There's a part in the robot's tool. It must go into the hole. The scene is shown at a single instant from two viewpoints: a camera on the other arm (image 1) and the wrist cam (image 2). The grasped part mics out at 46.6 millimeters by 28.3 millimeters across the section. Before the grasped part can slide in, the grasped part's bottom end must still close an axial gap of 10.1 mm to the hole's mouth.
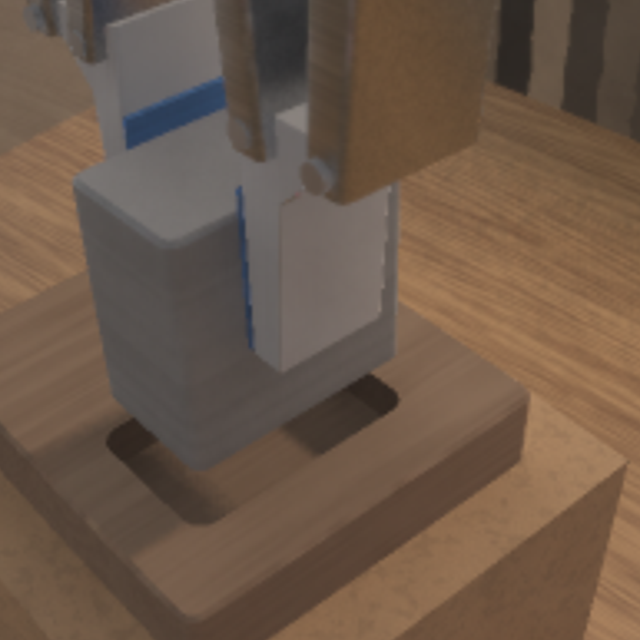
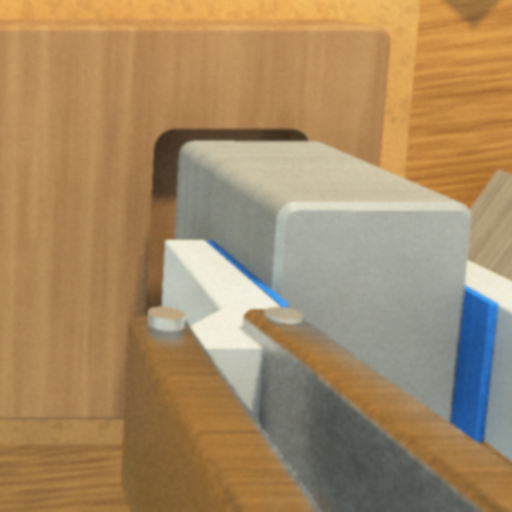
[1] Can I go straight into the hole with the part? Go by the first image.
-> Yes. It's lined up and straight, so guide it straight in.
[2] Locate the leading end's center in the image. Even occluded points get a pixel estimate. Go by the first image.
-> x=255, y=375
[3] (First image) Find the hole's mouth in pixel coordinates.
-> x=253, y=418
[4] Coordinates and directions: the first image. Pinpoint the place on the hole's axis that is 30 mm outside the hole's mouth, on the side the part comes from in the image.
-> x=242, y=292
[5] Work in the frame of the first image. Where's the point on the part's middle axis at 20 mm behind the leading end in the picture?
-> x=248, y=288
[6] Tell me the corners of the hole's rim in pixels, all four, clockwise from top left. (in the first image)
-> x=97, y=438, x=301, y=322, x=408, y=400, x=197, y=534
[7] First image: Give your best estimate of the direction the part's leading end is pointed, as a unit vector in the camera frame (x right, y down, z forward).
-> [0.02, 0.66, 0.75]
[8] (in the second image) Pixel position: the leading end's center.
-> x=244, y=257
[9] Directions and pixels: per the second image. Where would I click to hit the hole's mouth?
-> x=226, y=248
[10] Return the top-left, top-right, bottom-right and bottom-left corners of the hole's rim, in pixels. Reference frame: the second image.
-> x=154, y=128, x=311, y=128, x=294, y=363, x=143, y=363
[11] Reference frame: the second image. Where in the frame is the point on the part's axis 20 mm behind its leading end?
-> x=288, y=293
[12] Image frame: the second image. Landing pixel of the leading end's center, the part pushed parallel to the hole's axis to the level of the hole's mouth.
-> x=225, y=242
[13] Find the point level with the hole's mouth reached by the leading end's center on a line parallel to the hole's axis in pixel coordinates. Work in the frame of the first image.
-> x=258, y=415
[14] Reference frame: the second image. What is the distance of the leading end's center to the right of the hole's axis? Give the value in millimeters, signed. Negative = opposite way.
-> -0.1
